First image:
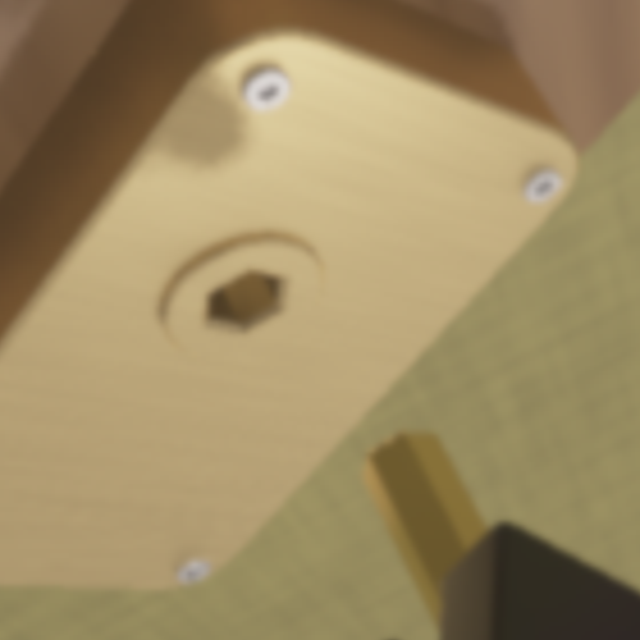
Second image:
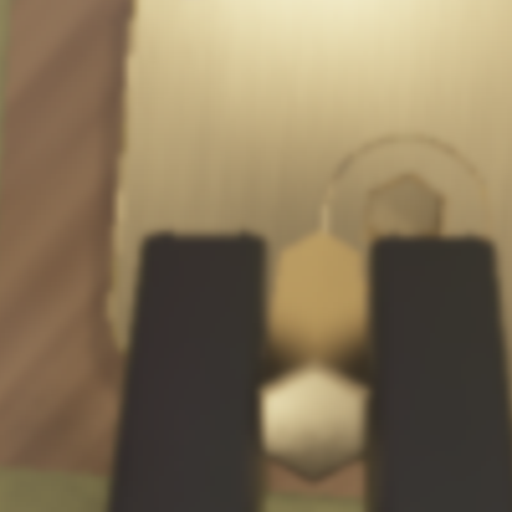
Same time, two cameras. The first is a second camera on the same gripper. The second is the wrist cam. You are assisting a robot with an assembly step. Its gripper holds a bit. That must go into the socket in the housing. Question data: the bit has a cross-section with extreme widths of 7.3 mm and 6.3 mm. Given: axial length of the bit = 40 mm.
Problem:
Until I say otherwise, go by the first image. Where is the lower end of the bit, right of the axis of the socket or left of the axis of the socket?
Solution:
right

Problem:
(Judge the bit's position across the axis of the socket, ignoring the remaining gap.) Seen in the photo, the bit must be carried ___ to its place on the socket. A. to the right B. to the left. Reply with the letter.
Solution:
B

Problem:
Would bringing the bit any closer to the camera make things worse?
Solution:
Yes
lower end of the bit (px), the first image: x=397, y=452
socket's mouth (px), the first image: x=246, y=302
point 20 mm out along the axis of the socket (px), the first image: x=325, y=470
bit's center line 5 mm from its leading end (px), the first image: x=422, y=500
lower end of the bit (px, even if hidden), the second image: x=320, y=274
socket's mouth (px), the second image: x=406, y=220
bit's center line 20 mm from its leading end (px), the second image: x=318, y=338
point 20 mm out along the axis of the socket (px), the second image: x=418, y=267
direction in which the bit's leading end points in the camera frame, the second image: [0.02, -0.09, 1.00]
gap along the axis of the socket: 24 mm
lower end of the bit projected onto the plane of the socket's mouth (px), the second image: x=321, y=216
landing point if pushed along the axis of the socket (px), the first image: x=292, y=242

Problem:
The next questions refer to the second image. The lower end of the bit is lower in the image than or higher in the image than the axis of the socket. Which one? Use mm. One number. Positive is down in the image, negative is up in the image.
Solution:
0
